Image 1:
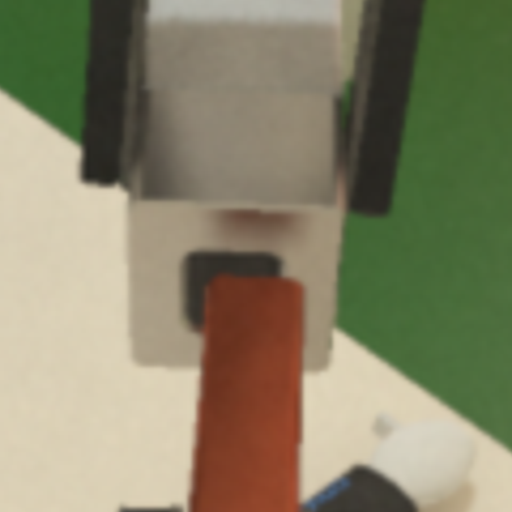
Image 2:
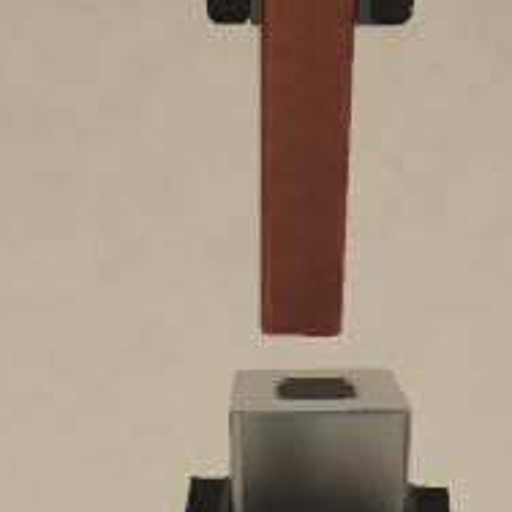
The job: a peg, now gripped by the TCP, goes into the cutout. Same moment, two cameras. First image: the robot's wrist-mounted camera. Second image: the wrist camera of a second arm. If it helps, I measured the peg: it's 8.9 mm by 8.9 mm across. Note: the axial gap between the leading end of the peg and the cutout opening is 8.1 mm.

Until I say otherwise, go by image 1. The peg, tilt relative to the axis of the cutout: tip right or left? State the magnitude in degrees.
right, 1.0 degrees

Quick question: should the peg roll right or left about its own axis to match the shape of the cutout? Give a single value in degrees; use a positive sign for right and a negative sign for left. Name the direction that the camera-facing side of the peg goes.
0.7

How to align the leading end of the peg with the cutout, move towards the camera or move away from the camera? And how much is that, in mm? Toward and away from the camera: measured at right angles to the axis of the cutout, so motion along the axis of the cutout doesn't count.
away, 4.3 mm

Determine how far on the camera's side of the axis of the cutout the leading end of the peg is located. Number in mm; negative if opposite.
4.3

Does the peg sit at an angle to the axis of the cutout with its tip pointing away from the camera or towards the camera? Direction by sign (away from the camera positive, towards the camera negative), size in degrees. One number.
3.8
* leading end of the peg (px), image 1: [255, 316]
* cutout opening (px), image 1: [232, 294]
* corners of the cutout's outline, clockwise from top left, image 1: [184, 253], [283, 256], [277, 333], [184, 329]
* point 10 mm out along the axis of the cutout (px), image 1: [229, 364]
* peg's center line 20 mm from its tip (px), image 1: [246, 462]
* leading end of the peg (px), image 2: [300, 326]
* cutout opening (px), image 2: [316, 388]
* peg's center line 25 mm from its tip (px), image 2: [305, 72]
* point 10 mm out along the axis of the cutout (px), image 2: [317, 302]
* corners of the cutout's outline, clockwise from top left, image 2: [277, 378], [352, 378], [359, 397], [278, 398]
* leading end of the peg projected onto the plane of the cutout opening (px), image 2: [299, 397]
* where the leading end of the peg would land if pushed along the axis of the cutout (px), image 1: [256, 259]

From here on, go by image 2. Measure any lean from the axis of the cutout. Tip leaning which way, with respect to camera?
Away from the camera.

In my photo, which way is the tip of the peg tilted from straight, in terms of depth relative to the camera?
Away from the camera
